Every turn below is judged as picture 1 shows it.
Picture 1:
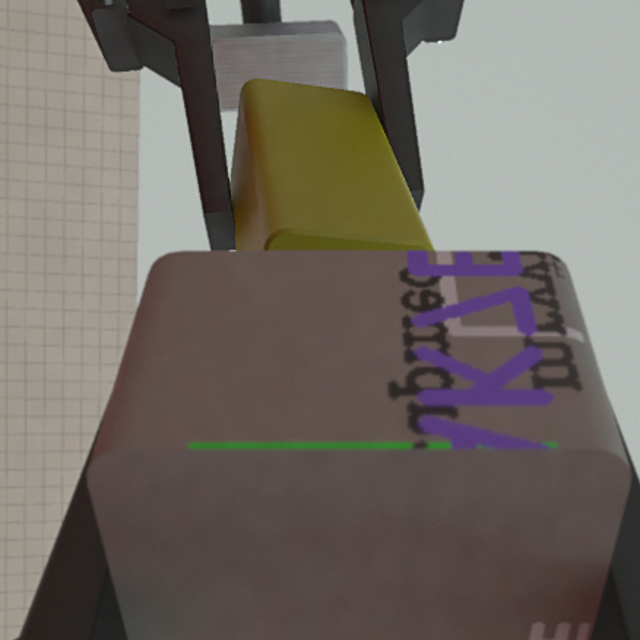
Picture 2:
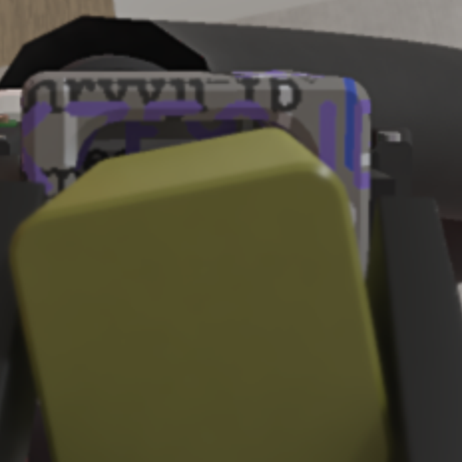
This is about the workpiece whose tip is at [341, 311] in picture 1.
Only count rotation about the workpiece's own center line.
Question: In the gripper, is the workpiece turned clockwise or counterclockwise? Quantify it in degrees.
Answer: clockwise, 13 degrees
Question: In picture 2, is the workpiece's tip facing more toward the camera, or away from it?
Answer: away
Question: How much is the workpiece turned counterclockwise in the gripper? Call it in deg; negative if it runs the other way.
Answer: -13
